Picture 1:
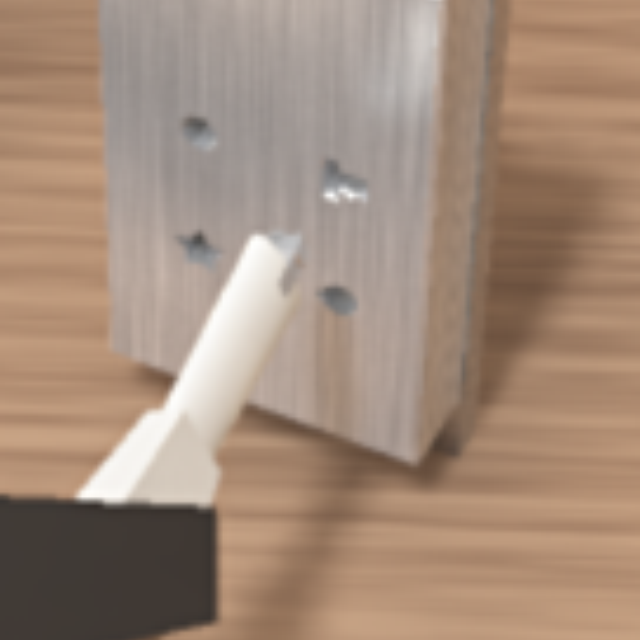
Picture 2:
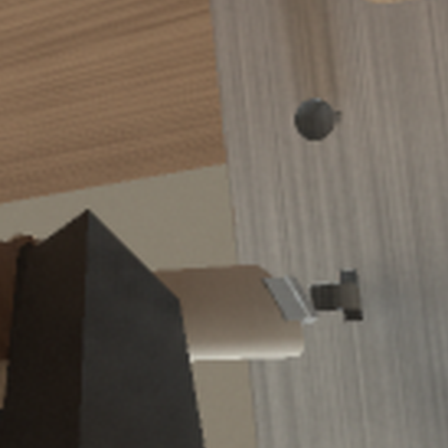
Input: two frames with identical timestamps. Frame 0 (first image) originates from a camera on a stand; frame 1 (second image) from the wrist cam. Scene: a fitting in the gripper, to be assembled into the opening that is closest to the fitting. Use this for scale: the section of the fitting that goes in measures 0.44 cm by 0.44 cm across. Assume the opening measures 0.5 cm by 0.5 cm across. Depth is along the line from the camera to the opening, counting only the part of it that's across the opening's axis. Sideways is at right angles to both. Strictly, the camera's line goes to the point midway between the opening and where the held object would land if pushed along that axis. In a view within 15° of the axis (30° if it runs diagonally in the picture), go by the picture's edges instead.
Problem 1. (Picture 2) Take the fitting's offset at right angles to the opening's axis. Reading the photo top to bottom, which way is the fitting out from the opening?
Toward the bottom
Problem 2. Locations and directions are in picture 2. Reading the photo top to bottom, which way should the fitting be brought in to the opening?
Toward the top
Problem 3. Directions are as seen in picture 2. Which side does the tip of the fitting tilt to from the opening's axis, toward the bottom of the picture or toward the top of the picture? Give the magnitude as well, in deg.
0.6° up
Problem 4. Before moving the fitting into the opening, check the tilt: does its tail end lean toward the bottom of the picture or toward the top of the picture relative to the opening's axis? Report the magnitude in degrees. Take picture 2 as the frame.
0.6° down
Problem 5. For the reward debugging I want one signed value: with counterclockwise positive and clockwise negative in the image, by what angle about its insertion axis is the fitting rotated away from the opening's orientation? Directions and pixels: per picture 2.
27.0°
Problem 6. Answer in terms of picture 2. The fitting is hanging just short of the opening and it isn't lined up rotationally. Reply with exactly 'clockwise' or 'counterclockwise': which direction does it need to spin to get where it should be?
clockwise
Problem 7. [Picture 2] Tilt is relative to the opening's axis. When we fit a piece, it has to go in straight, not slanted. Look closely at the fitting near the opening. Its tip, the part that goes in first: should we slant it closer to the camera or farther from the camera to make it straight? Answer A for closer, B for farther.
B
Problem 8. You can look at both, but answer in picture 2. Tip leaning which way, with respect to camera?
Toward the camera.
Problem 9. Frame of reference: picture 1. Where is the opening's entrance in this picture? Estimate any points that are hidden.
(344, 182)
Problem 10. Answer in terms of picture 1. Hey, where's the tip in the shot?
(293, 239)
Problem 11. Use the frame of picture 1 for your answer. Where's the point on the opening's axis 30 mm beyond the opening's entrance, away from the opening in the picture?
(215, 362)
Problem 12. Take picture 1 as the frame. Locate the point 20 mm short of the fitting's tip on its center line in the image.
(224, 367)
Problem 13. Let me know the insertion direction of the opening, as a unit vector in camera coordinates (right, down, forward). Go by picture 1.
[0.46, -0.63, 0.63]
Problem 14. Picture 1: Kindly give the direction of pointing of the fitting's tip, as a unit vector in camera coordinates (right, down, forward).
[0.36, -0.66, 0.67]
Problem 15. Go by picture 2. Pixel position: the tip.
(299, 308)
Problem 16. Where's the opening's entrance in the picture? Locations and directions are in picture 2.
(334, 296)
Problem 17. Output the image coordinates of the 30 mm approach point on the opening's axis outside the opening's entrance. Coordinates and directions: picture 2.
(215, 298)
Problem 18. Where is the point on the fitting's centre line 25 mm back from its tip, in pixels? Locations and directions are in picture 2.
(165, 315)
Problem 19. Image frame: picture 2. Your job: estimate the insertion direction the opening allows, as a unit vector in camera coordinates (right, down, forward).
[0.54, 0.11, 0.83]
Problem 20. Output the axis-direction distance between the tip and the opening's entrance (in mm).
11.4
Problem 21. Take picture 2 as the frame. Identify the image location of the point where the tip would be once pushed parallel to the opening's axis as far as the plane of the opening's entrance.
(341, 307)
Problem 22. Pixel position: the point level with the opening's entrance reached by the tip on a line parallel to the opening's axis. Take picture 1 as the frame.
(340, 173)
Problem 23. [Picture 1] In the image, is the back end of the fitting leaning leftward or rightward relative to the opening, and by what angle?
Rightward, 5.6°
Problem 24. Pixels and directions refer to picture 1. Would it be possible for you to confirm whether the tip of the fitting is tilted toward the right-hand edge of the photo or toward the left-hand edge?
It is tilted toward the left-hand edge.
